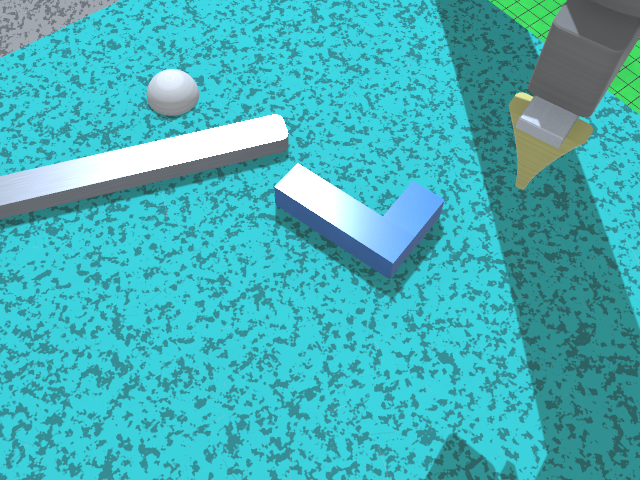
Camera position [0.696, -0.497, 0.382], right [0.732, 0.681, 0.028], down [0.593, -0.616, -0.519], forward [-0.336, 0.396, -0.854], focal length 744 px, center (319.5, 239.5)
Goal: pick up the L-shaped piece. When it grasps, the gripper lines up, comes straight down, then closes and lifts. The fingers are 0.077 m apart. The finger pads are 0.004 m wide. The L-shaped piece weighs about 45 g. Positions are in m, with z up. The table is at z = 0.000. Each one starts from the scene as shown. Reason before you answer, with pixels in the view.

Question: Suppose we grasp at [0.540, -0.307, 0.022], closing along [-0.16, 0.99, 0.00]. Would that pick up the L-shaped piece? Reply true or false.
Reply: Open fingertips: [292, 246] and [364, 156]
Their height above the table: 0.022 m
Way in: clear.
Between the pads: nothing. They close 0.003 m short of it.
Answer: false

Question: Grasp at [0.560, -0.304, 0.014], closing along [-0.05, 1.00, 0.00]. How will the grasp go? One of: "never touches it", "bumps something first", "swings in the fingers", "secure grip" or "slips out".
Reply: Open fingertips: [315, 268] and [396, 184]
Their height above the table: 0.014 m
Way in: clear.
The fingers overlap it by 0.005 m from their tips.
Width at the pads: 0.022 m
Once gripped, the pads press on it head-on.
Weight: about 45 g
Center of mass: [361, 219], 0.008 m horizontally from the middle of where it's gripped
The pads can hold that.
Answer: secure grip
